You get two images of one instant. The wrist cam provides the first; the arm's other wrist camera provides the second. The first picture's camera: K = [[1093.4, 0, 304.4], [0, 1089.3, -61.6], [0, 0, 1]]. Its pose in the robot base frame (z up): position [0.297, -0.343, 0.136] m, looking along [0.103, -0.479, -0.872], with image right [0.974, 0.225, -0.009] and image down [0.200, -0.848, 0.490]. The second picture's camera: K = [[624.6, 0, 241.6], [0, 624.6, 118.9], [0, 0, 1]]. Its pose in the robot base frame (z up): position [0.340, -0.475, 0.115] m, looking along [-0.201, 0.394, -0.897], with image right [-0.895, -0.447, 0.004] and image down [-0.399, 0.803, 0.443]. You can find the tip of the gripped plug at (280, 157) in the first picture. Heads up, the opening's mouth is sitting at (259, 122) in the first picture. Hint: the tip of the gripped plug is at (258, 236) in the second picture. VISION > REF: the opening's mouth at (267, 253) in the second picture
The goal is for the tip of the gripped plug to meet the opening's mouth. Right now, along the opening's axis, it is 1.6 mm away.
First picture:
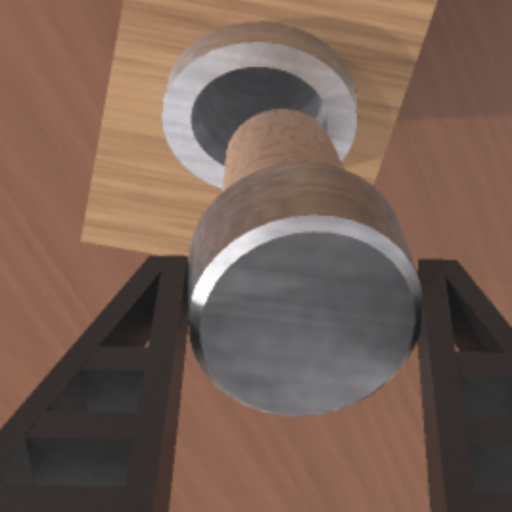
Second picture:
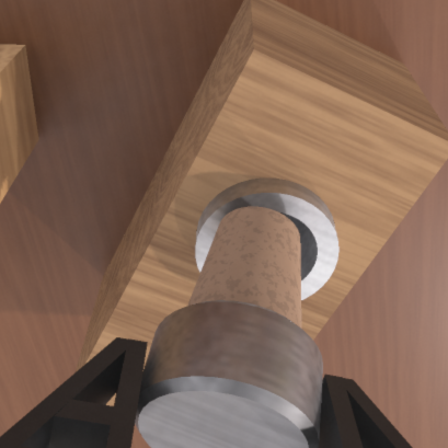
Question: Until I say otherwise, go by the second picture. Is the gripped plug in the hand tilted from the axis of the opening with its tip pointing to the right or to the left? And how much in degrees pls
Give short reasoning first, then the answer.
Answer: Tip at (258, 236)
30 mm back along its center line: (223, 435)
If it were straight, that would be at (266, 409)
The difference has a component of 46.2 px to the left
At about 9.19 px/mm, that's 46.2 / 9.19 = 5.0 mm
Its tail end leans asin(5.0 / 30) = 10° that way, so its tip points to the right
Answer: 10° right
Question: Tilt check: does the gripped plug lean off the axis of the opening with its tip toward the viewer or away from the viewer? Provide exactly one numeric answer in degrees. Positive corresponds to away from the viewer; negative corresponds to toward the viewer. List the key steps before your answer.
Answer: If it were straight, the gripped plug would be seen about 37° from end-on
It's seen about 47° from end-on
Its tail end leans 47 - 37 = 10° away from the viewer, so its tip points toward the viewer
Answer: -10
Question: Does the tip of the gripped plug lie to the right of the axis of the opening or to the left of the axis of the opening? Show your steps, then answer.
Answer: Tip at (258, 236), opening at (267, 253)
Gap along the axis ≈ 1.6 mm
Pushed straight in, it lands at (258, 230)
Its miss has a component of 7.3 px to the left
Scale that way ≈ 6.53 px/mm
Offset = 7.3 / 6.53 = 1.1 mm
Answer: left
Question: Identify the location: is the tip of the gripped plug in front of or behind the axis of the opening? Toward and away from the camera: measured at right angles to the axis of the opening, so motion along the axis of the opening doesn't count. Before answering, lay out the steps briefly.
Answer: The second picture: tip at (258, 236), opening at (267, 253)
The first picture: tip at (280, 157), opening at (259, 122)
Let g be the gap along the axis, d the offset away from the second picture's camera, and s the offset to the right in the second picture
s ≈ -1.1 mm
In the second picture it looks -2.5 mm out along the axis: 0.62 g + 0.78 d + 0.01 s = -2.5
In the first picture it looks 3.9 mm out along the axis: 0.63 g - 0.72 d + 0.28 s = 3.9
Solving: g = 1.6 mm, d = -4.5 mm
Answer: in front
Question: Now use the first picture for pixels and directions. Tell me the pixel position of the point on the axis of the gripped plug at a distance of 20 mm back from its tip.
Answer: (296, 257)
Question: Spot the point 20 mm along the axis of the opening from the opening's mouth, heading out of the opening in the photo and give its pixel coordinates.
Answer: (250, 251)
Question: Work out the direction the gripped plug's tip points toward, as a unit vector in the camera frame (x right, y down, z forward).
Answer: [-0.10, -0.30, 0.95]
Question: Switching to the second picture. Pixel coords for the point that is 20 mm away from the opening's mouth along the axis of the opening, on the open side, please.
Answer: (273, 354)
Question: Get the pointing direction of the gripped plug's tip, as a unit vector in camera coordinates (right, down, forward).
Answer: [0.15, -0.59, 0.80]
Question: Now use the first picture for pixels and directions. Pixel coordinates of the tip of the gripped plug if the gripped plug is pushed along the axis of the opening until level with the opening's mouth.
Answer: (280, 148)
